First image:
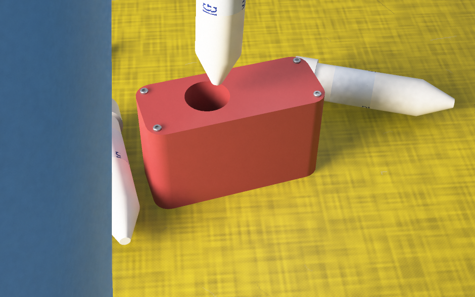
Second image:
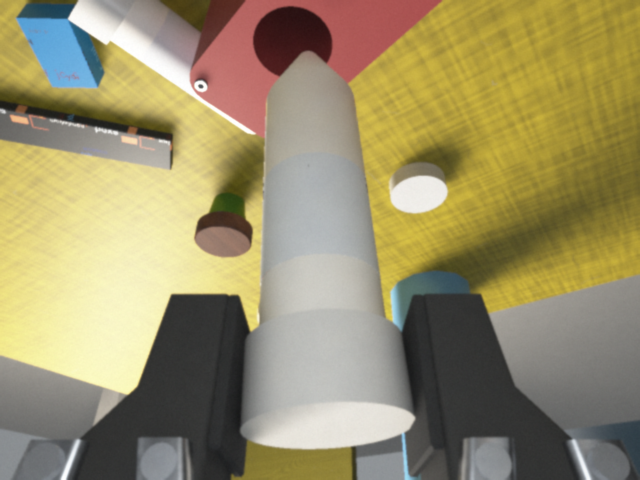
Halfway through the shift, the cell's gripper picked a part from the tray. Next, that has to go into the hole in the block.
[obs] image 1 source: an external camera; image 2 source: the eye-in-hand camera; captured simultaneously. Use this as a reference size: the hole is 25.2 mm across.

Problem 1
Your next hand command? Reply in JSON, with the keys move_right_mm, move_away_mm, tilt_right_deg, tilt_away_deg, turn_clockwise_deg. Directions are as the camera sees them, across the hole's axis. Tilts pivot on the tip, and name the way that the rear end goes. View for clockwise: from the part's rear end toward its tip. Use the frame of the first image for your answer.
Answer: {"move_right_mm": -5.4, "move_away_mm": 1.0, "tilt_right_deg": -3, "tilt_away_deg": 2, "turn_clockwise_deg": 0}
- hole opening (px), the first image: x=207, y=96
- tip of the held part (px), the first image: x=216, y=81
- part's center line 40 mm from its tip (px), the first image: x=219, y=21
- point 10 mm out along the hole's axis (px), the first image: x=206, y=82
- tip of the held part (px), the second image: x=308, y=60
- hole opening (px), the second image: x=292, y=45
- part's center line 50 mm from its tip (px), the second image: x=314, y=183
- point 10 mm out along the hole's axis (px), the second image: x=291, y=64
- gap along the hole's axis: 11.0 mm
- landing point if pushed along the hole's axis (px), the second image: x=308, y=39
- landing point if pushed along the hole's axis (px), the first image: x=217, y=97

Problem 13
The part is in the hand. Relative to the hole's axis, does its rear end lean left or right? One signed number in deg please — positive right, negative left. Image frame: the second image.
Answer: 3
